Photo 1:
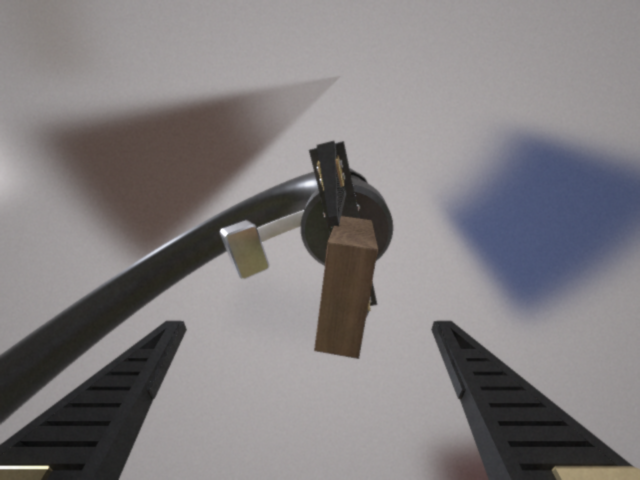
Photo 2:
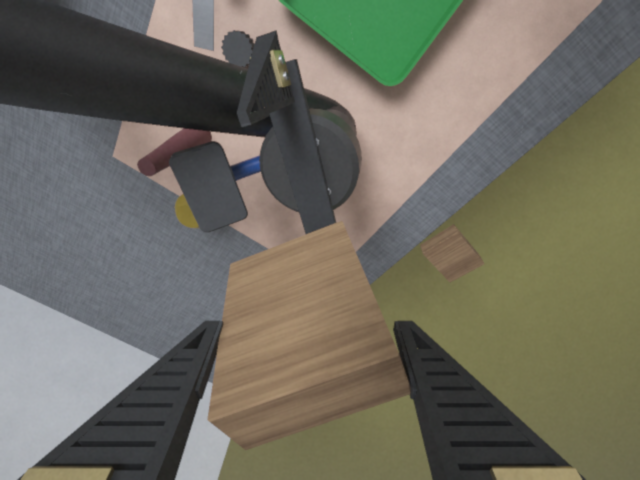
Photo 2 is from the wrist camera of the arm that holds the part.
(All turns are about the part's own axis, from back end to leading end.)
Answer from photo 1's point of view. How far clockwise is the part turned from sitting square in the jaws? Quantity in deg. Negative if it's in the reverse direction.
19.5
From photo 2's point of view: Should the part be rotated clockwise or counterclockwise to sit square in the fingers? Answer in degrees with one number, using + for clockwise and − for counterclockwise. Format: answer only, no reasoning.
19.5
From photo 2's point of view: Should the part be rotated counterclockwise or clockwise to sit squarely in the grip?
clockwise
